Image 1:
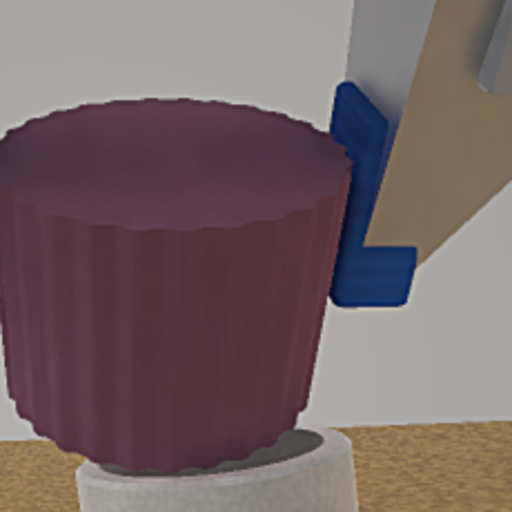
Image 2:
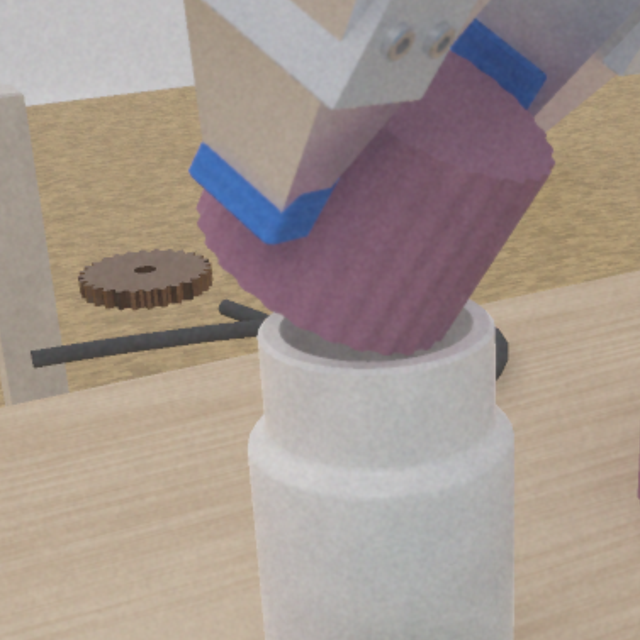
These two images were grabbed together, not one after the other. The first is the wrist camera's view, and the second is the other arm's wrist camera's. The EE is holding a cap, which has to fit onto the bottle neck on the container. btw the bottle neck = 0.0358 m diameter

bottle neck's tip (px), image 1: [208, 449]
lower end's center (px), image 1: [156, 371]
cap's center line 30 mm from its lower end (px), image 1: [165, 154]
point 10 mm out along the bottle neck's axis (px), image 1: [199, 374]
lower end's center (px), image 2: [326, 260]
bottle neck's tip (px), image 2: [376, 323]
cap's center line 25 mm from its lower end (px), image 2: [407, 120]
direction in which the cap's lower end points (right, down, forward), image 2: [-0.47, 0.72, 0.51]
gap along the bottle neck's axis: 10.8 mm
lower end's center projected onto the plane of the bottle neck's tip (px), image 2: [331, 329]
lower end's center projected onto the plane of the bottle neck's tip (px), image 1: [166, 448]
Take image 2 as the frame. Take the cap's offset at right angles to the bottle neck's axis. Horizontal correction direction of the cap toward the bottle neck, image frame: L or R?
R
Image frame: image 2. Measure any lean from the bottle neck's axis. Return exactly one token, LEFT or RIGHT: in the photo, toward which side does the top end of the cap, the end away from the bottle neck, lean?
RIGHT
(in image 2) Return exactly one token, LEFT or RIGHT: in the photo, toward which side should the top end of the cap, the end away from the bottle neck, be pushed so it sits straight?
LEFT
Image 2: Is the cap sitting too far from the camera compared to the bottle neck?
No
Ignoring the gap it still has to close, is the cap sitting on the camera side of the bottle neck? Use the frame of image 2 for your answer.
Yes
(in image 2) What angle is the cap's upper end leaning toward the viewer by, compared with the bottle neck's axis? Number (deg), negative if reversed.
13
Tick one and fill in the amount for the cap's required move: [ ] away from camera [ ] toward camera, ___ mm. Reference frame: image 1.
Toward camera, 4.3 mm
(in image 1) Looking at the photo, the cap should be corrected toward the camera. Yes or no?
Yes
